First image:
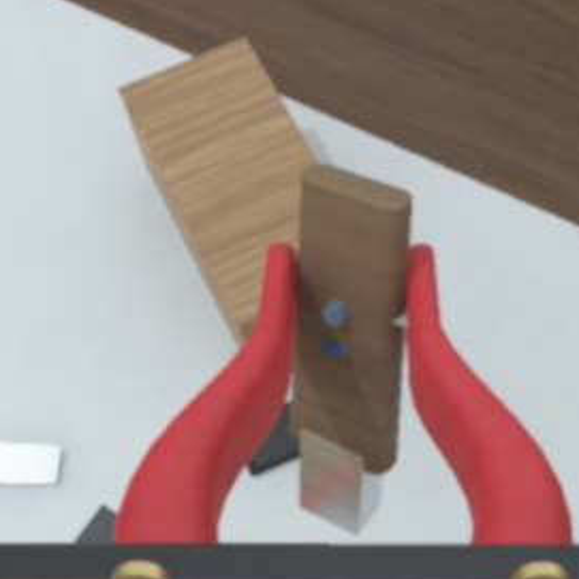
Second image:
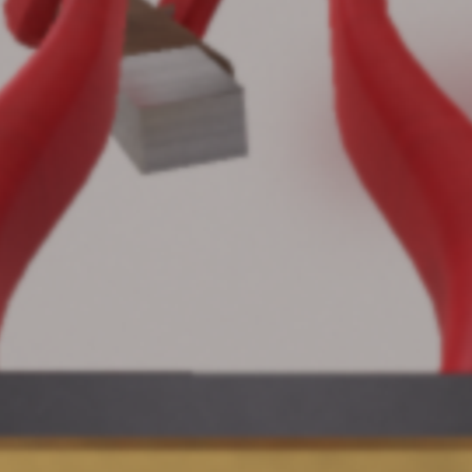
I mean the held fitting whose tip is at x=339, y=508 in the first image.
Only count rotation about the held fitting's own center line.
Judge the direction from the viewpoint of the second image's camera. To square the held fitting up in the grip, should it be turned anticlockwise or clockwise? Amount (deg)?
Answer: 30 degrees clockwise
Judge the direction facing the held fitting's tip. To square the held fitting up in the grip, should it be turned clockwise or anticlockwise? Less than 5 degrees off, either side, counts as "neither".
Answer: Clockwise
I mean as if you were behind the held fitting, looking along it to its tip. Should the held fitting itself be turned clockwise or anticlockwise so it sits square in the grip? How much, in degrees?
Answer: 30 degrees anticlockwise
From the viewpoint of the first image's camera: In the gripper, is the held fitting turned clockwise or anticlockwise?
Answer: Clockwise
